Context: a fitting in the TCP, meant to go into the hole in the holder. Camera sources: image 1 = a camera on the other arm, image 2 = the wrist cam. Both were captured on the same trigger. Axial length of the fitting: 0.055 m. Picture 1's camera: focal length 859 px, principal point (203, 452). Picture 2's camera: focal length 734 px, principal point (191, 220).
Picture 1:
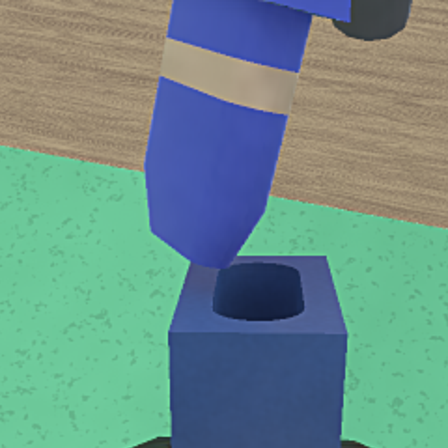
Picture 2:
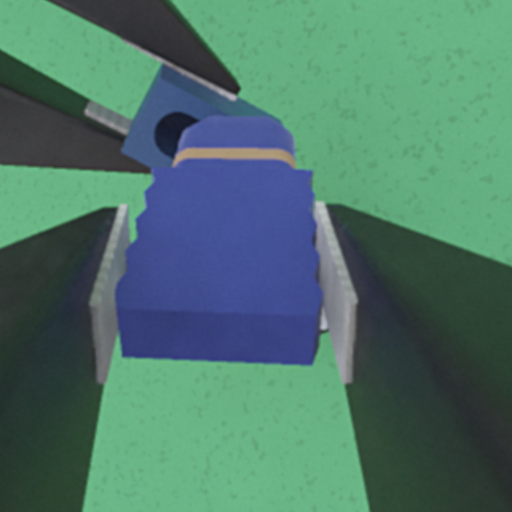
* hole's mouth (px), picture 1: (258, 288)
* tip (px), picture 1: (188, 247)
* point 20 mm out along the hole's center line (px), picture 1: (262, 69)
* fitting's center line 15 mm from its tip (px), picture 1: (221, 89)
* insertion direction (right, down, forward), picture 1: [0.01, 0.90, 0.44]
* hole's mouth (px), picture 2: (208, 151)
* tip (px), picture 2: (238, 127)
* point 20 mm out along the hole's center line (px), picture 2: (211, 185)
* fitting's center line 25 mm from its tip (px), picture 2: (230, 199)
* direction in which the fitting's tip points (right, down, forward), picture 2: [0.10, -0.53, 0.84]
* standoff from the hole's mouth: 3.6 mm
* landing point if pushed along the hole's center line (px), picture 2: (237, 123)
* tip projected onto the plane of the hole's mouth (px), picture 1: (188, 282)
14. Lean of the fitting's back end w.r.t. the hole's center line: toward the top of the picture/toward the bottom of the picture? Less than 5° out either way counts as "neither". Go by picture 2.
down
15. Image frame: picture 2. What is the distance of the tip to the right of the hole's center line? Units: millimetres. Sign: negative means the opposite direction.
5.1
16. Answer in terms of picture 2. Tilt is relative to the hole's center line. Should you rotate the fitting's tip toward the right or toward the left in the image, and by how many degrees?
Toward the left, 6°
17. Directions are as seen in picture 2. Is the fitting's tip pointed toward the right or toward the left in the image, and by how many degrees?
Toward the right, 6°
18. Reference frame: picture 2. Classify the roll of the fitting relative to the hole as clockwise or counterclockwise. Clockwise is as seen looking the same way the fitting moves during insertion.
counterclockwise
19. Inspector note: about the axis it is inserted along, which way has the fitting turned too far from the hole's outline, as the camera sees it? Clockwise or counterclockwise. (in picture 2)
counterclockwise
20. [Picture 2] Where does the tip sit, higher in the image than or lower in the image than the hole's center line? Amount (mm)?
5.3 mm higher
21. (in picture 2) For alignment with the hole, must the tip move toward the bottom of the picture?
yes
